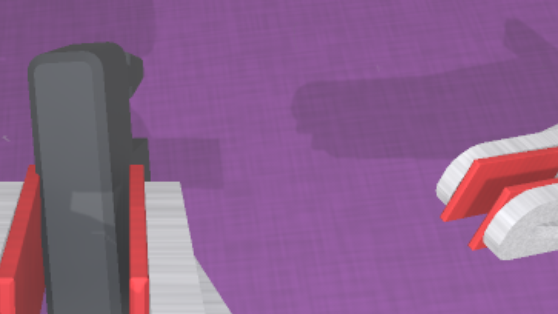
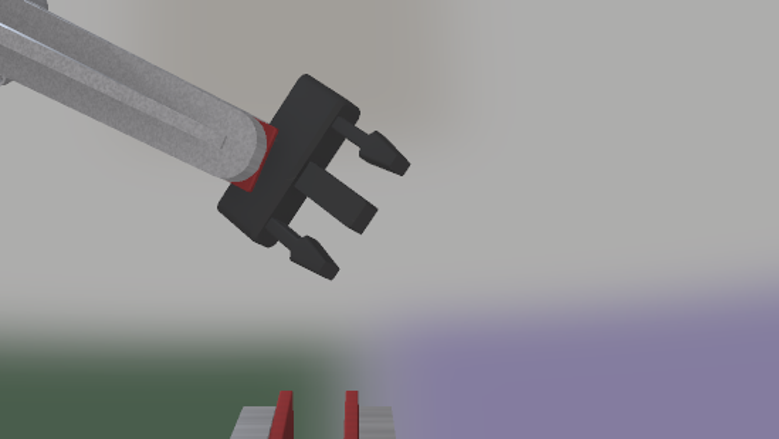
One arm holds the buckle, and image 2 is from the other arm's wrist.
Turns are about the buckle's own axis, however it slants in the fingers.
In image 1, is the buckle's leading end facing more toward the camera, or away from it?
away

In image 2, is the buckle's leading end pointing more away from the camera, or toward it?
toward

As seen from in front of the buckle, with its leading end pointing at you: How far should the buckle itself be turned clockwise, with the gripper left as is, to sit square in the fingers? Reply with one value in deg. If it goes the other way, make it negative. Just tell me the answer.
-4

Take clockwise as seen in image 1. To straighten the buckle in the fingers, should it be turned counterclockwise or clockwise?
clockwise
